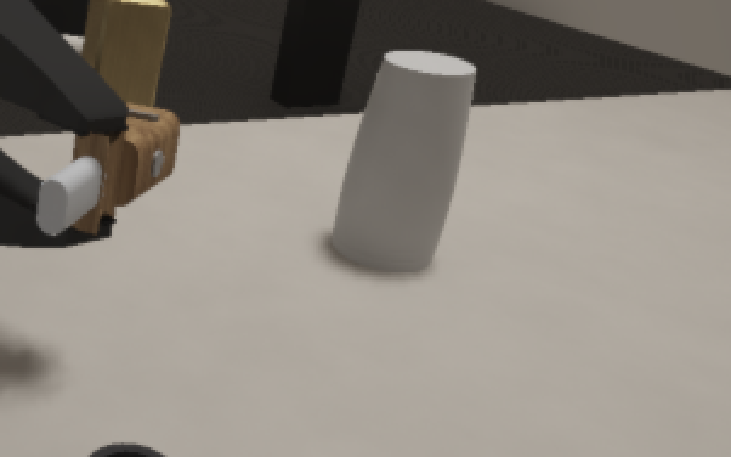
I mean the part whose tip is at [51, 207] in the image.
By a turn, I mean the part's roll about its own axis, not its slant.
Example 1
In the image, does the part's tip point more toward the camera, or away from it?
toward
